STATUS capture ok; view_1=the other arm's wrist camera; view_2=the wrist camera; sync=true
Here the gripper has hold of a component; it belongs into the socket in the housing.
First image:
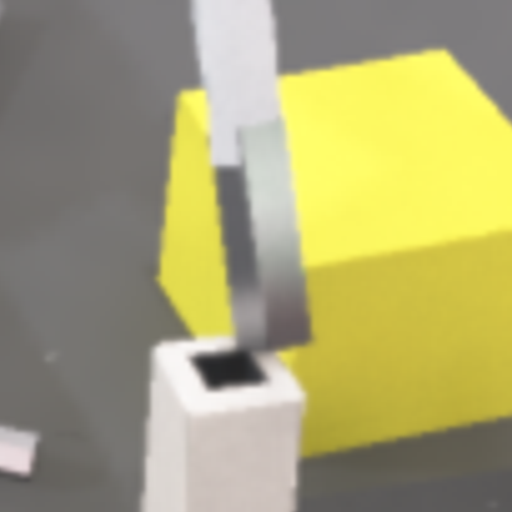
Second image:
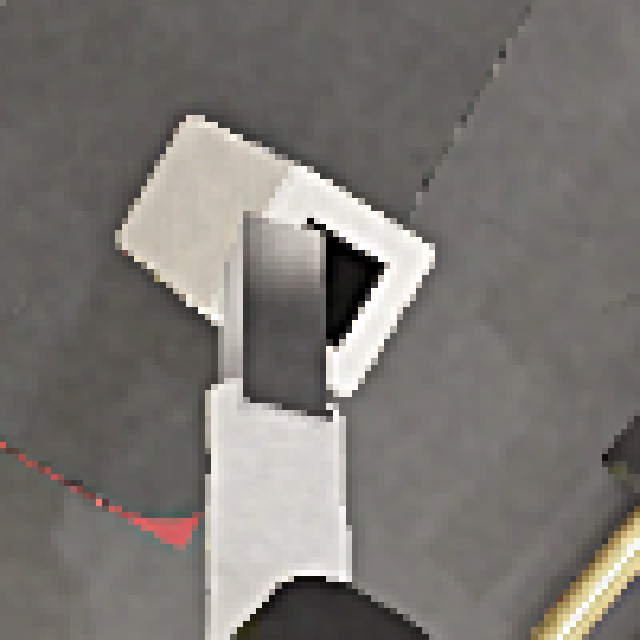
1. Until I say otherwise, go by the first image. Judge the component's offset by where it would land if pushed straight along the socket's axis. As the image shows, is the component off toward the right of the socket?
Yes
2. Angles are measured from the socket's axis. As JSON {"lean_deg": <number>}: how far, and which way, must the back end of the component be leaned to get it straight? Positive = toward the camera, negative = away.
{"lean_deg": 23}
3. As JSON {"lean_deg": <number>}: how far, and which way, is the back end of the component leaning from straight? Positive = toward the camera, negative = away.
{"lean_deg": -23}
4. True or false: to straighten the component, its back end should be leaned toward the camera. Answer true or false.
true
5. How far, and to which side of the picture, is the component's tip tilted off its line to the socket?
12° to the right
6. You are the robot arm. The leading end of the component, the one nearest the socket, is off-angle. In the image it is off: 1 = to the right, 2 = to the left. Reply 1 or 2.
1
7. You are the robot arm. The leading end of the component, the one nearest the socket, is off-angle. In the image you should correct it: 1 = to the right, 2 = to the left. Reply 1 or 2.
2
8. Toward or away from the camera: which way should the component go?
Toward the camera
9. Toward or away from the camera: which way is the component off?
Away from the camera
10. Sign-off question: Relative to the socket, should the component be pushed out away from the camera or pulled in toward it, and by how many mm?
In toward the camera, 2 mm
